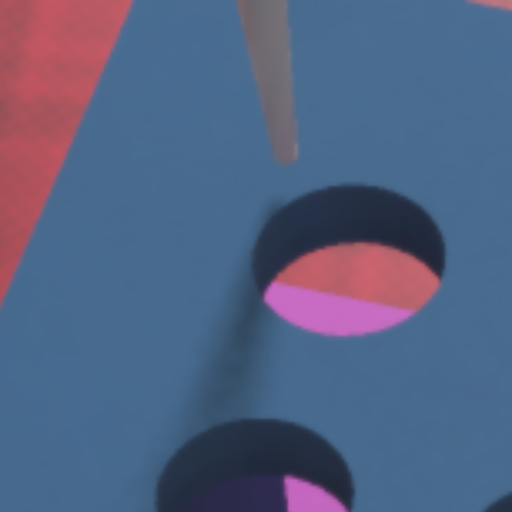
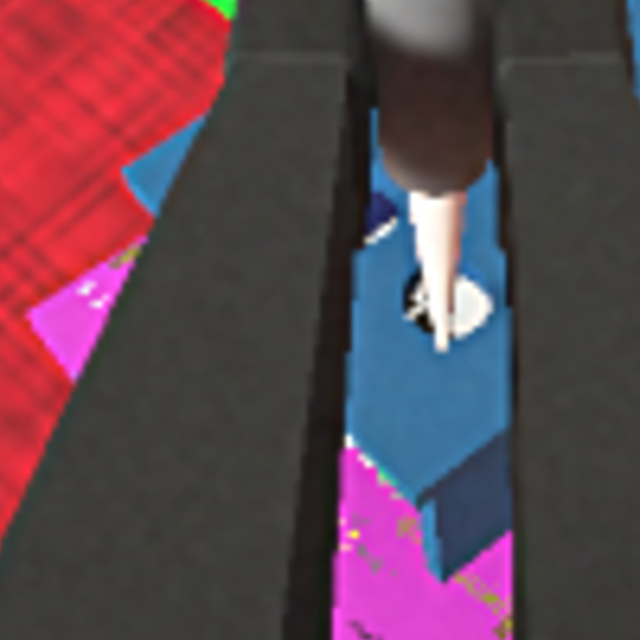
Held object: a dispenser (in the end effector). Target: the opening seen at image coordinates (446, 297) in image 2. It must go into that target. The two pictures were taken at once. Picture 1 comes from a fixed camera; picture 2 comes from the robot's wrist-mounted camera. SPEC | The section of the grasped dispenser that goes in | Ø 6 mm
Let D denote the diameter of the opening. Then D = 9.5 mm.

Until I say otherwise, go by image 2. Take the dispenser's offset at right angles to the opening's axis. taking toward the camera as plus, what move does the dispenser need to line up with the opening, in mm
-6.2 mm

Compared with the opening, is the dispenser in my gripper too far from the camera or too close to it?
It's too close to the camera.

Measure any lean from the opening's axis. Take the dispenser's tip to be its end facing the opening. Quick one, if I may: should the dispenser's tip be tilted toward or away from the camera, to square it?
Toward

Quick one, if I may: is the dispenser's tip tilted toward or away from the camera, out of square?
Away

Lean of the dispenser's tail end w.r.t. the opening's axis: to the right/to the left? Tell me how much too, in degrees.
right, 0.7 degrees
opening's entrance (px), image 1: (348, 259)
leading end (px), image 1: (285, 155)
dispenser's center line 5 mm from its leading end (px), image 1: (274, 85)
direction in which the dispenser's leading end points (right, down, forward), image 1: [0.08, 0.55, 0.83]
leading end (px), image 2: (443, 343)
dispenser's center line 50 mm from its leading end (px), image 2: (435, 126)
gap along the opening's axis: 1.6 mm
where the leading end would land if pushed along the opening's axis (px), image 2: (443, 349)
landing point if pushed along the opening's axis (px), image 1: (287, 176)

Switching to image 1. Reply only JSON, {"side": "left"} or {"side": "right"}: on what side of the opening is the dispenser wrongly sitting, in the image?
{"side": "left"}

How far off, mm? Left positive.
2.6 mm
